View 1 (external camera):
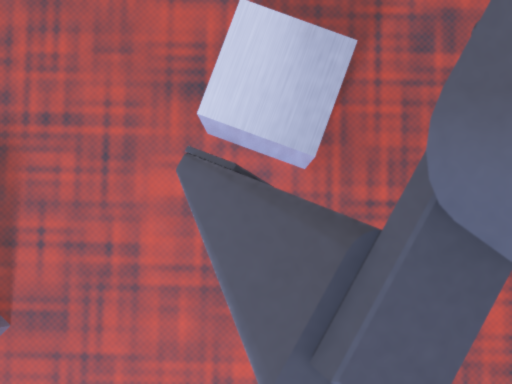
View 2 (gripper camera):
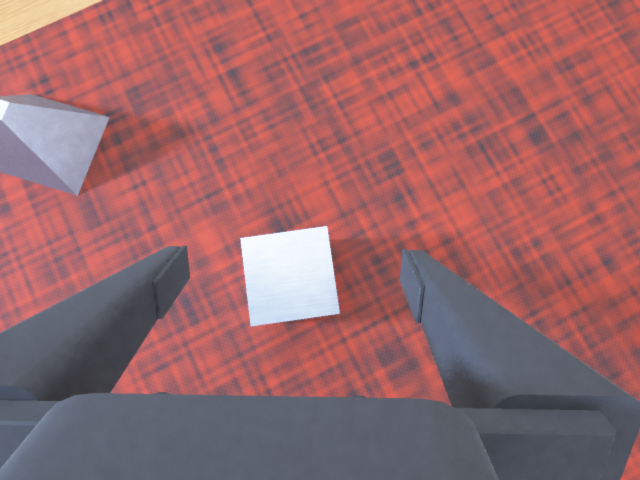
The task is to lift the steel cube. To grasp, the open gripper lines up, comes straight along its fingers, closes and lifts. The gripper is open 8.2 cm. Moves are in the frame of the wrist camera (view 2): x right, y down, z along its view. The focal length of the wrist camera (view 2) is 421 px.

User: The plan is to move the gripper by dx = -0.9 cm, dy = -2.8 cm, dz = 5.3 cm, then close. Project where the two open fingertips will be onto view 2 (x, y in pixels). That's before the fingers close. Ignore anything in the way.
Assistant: (204, 201) and (363, 204)

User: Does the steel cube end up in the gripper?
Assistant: No

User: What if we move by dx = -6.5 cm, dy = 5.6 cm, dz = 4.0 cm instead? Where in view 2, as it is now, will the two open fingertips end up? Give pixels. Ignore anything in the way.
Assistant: (80, 372) and (250, 375)

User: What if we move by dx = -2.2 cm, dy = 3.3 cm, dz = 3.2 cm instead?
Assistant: (163, 328) and (339, 331)

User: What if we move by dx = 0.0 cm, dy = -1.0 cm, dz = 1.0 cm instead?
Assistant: (196, 237) and (396, 240)

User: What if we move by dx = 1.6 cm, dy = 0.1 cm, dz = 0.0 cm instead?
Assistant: (229, 265) and (441, 268)

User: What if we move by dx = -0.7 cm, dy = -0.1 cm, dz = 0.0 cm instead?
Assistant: (171, 257) and (383, 261)

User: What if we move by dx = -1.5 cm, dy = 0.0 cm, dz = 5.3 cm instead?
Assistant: (191, 256) and (351, 258)

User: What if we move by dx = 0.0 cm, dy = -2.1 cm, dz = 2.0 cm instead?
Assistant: (203, 210) and (391, 213)

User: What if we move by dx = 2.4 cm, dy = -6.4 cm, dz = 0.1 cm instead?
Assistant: (250, 96) and (461, 99)
